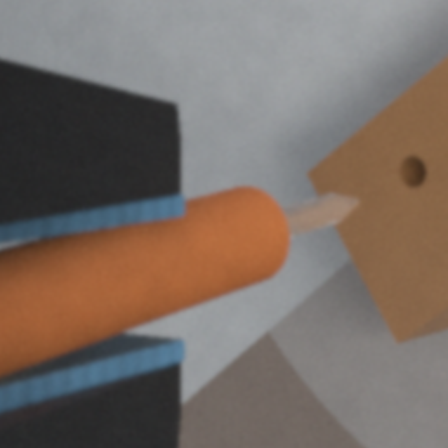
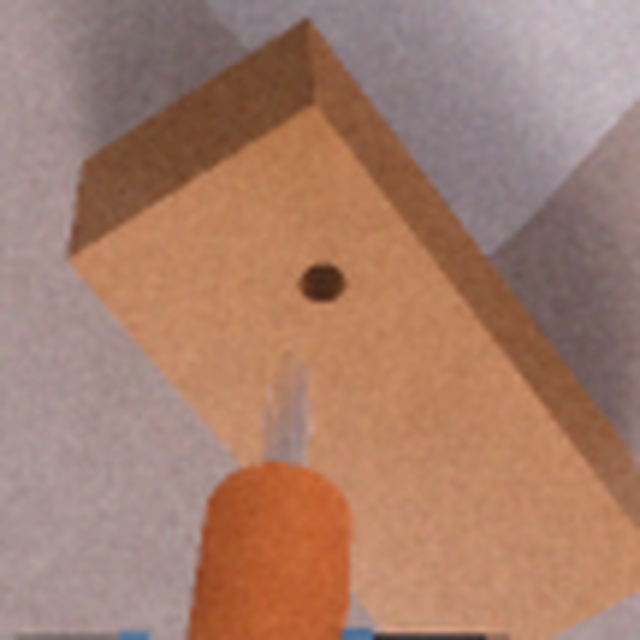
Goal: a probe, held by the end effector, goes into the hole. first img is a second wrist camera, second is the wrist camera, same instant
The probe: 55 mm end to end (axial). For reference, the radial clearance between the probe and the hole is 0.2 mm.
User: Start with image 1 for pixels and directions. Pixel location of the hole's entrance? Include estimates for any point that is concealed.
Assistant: (413, 171)
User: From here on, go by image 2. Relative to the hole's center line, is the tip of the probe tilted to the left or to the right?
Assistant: right
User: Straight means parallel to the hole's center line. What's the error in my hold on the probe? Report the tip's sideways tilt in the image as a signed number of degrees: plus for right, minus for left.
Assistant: 5°
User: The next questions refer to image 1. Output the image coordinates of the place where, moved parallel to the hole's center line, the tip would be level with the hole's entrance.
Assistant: (409, 193)
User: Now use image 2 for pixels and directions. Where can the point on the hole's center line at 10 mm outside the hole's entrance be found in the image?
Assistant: (328, 361)
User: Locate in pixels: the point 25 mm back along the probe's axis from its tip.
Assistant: (269, 616)
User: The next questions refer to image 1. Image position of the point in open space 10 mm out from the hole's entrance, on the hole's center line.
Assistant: (353, 179)
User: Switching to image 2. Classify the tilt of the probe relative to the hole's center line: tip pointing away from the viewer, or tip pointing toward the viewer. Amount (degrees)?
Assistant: toward, 4°
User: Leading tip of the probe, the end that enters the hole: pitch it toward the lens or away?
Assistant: Away
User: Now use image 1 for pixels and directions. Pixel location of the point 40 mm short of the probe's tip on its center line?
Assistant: (60, 293)
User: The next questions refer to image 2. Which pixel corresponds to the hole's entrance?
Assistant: (322, 283)
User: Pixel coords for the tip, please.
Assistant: (294, 344)
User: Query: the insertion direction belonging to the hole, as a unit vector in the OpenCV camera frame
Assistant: [-0.02, -0.44, 0.90]
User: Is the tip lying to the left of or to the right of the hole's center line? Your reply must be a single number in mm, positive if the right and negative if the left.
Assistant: -2.2
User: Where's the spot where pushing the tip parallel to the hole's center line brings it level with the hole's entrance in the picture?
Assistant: (291, 277)
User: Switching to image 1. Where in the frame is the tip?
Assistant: (357, 200)
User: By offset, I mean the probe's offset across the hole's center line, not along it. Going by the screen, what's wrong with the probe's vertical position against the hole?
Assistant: It's low
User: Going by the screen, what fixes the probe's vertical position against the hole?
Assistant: Bring it higher
